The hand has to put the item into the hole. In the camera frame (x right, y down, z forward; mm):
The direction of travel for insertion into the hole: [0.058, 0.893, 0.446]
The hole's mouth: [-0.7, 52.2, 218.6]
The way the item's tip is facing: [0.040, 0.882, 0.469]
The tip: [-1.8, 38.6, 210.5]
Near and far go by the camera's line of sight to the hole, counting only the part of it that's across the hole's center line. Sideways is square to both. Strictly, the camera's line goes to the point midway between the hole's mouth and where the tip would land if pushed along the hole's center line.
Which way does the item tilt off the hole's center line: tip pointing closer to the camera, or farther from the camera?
farther
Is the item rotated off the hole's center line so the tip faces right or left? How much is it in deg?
1° left
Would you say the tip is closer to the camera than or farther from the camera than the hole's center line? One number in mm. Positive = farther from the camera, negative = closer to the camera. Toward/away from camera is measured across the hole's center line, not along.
-1.1
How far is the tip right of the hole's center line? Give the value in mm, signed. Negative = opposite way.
-0.3
